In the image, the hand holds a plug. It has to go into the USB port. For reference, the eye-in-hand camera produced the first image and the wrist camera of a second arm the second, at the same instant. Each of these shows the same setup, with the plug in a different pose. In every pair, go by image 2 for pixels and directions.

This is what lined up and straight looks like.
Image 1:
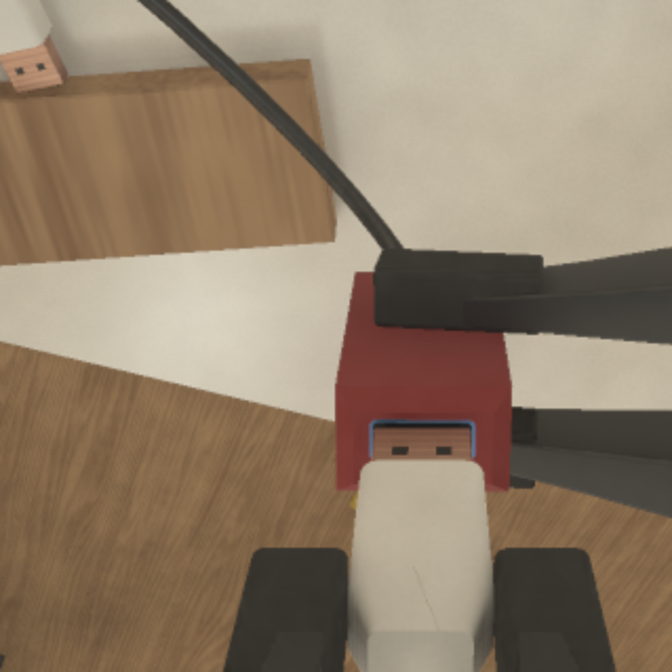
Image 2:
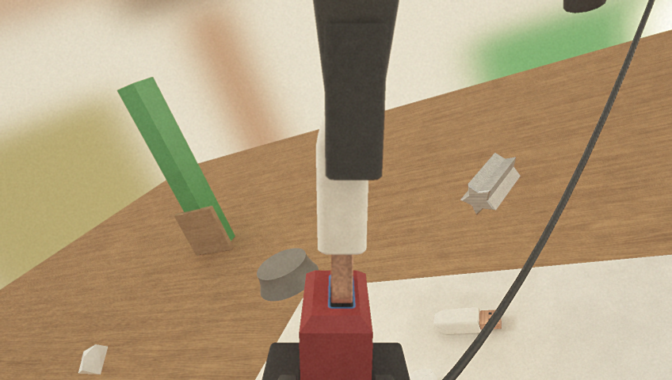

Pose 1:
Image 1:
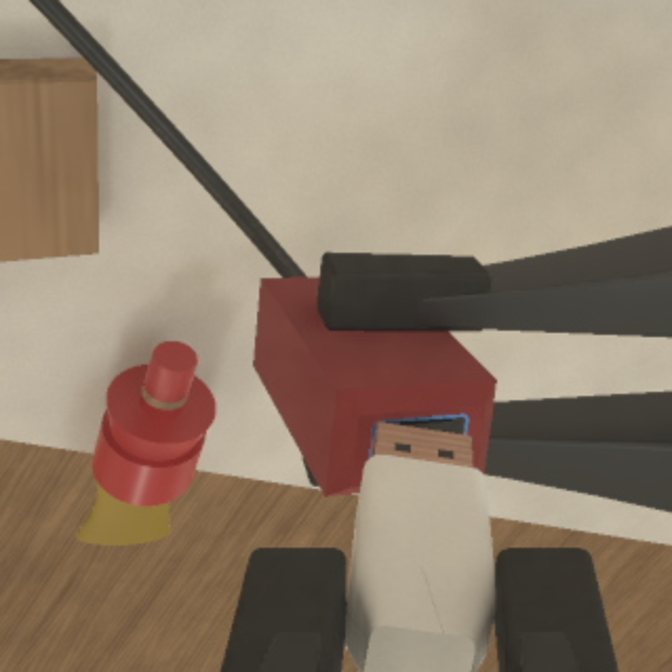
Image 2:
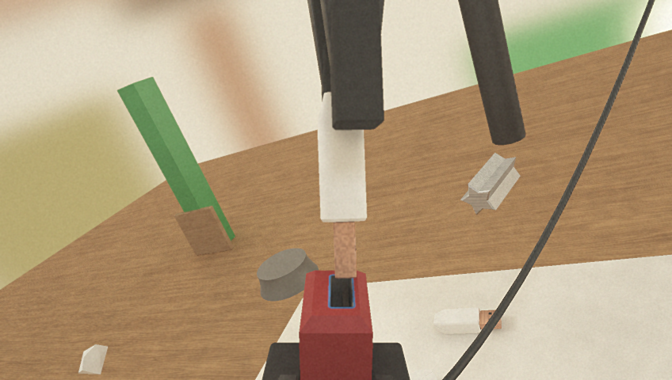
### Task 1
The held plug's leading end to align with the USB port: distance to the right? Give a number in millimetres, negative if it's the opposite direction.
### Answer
-1.1
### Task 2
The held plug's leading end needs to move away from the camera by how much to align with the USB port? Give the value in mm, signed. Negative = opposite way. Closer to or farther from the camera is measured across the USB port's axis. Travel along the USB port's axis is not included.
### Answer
-1.3
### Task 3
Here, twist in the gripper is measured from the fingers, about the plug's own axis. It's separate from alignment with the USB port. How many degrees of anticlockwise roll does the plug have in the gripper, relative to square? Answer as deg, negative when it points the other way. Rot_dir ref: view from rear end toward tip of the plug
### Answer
-9
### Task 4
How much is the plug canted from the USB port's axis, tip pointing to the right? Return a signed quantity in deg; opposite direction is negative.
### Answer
3
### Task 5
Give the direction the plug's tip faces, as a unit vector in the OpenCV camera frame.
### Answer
[0.04, 1.00, -0.01]
